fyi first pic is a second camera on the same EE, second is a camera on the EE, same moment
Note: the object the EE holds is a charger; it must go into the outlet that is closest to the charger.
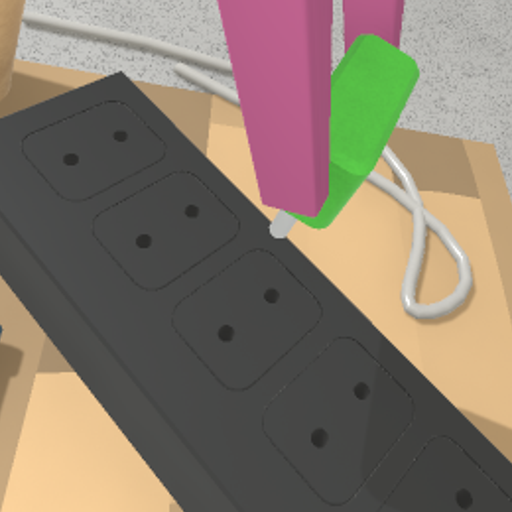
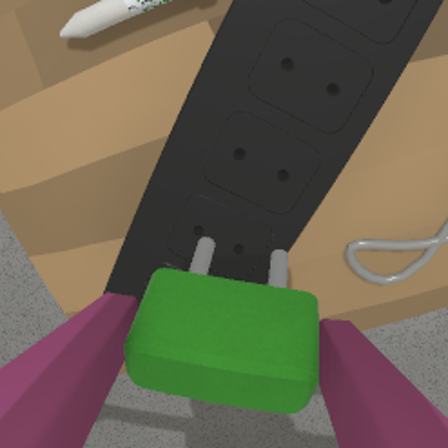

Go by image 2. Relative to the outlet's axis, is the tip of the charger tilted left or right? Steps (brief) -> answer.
Tip at (243, 248)
30 mm back along its center line: (226, 339)
If it were straight, that would be at (234, 331)
The difference has a component of 8.4 px left
At about 4.96 px/mm, that's 8.4 / 4.96 = 1.7 mm
Its tail end leans asin(1.7 / 30) = 3° that way, so its tip points right
So: right
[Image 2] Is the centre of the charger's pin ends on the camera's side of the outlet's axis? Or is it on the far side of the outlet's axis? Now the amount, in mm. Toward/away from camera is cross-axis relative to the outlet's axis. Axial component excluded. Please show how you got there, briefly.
Image 2: tip at (243, 248), outlet at (261, 165)
Image 1: tip at (295, 201), outlet at (249, 314)
Let g be the gap along the axis, d the offset away from image 2's camera, and s the offset to the right in image 2
s ≈ -3.7 mm
In image 2 it looks 21.5 mm out along the axis: 0.38 g + 0.93 d + 0.03 s = 21.5
In image 1 it looks 27.0 mm out along the axis: 0.49 g + 0.87 s = 27.0
Solving: g = 61.7 mm, d = -2.0 mm
So: 2.0 mm to the camera's side
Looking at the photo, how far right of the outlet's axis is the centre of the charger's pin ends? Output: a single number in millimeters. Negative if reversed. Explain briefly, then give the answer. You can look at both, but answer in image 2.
Tip at (243, 248), outlet at (261, 165)
Gap along the axis ≈ 61.1 mm
Pushed straight in, it lands at (252, 160)
Its miss has a component of 9.7 px left
Scale that way ≈ 2.6 px/mm
Offset = 9.7 / 2.6 = 3.7 mm
So: -3.7
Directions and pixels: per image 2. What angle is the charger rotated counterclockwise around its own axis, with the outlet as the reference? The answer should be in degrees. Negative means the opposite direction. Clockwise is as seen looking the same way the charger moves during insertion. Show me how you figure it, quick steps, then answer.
Across its tip, its midline runs from (199, 241) to (287, 255)
Matched to the outlet, that would run from (202, 229) to (282, 266)
So it's rolled about 20° counterclockwise
So: +20
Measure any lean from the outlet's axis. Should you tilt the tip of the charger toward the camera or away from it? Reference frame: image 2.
away
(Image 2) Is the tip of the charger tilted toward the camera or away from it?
toward
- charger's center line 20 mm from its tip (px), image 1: (326, 154)
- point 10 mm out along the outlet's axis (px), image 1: (257, 297)
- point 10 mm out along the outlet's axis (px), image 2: (261, 175)
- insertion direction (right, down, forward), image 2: [0.08, -0.44, 0.89]
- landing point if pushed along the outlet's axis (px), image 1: (240, 322)
